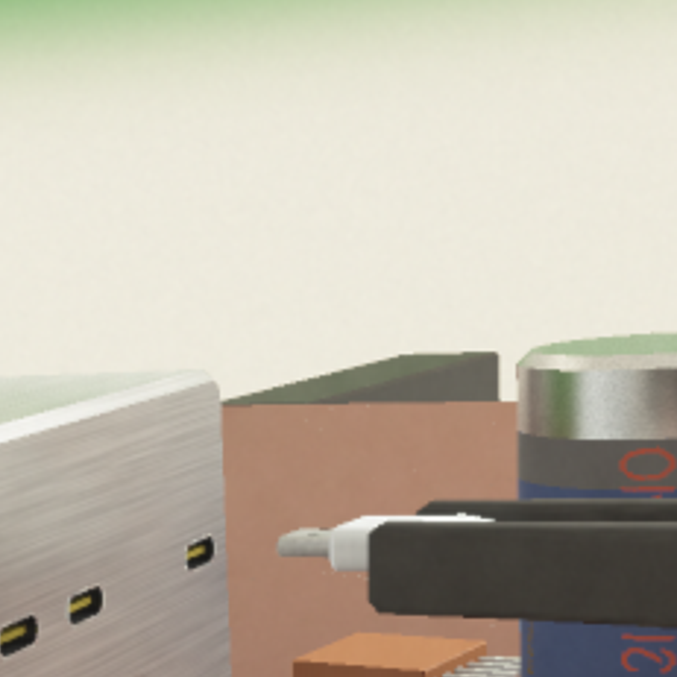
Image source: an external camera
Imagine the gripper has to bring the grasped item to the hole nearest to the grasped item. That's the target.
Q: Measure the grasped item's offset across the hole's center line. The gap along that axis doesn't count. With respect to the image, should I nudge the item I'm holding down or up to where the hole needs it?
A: down

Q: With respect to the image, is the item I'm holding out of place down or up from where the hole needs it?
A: up

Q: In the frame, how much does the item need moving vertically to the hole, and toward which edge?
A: 1.4 mm, toward the bottom edge

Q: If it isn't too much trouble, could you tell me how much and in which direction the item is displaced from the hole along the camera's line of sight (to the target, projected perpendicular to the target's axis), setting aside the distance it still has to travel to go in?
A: 3.2 mm toward the camera
